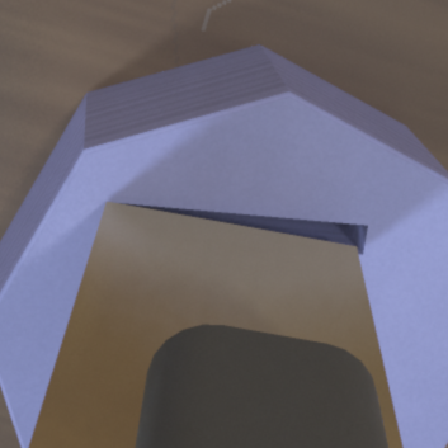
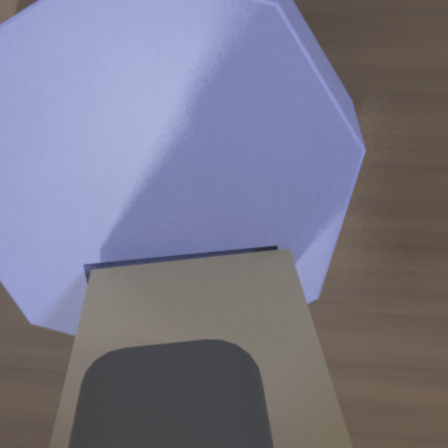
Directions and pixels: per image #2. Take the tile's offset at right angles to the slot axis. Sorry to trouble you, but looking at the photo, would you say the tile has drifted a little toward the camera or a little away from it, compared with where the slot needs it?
toward
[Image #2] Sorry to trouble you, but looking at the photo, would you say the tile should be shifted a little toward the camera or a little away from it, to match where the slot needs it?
away
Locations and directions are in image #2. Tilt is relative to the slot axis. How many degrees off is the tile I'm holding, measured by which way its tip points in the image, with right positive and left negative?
-5.7°
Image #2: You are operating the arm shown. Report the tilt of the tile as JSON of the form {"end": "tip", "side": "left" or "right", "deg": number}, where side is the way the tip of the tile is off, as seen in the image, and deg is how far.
{"end": "tip", "side": "left", "deg": 5.7}
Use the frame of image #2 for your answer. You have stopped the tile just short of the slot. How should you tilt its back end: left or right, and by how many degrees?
Left, 5.7°
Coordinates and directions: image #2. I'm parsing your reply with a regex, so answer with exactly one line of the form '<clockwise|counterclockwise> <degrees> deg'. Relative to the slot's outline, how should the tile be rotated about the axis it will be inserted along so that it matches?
counterclockwise 2.7 deg
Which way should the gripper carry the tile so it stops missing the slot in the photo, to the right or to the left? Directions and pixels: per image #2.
It should carry it to the left.
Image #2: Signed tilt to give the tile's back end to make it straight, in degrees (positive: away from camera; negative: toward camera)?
+4.8°
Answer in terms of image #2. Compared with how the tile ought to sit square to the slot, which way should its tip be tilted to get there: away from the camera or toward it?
Toward it
